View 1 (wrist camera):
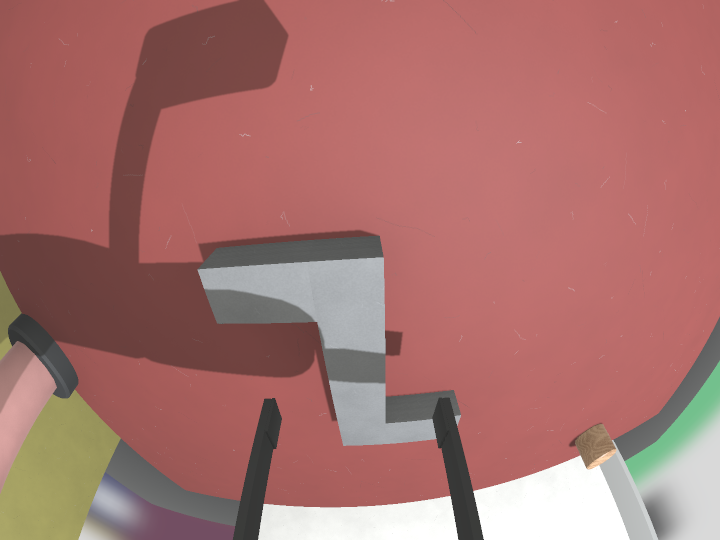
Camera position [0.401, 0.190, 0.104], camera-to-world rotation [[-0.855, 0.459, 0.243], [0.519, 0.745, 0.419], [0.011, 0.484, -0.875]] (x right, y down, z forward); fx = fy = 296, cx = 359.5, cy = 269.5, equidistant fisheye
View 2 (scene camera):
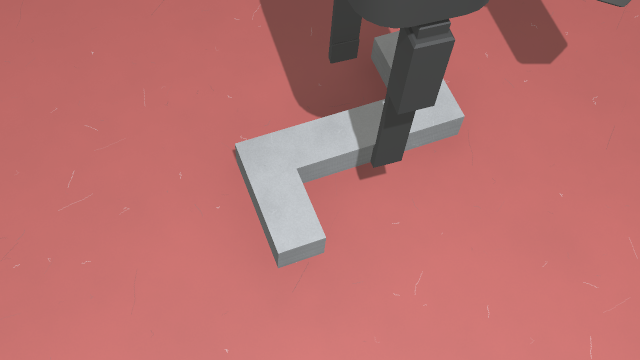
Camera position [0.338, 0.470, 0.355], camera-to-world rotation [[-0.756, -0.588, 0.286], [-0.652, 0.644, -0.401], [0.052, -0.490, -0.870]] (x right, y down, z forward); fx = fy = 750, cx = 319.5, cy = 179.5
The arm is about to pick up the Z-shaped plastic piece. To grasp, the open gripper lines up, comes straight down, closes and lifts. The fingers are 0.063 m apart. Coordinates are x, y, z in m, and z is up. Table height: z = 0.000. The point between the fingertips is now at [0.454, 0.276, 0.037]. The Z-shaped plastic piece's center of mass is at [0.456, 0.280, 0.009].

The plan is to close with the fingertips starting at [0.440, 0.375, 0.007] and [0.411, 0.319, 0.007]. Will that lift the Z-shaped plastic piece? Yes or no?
Yes
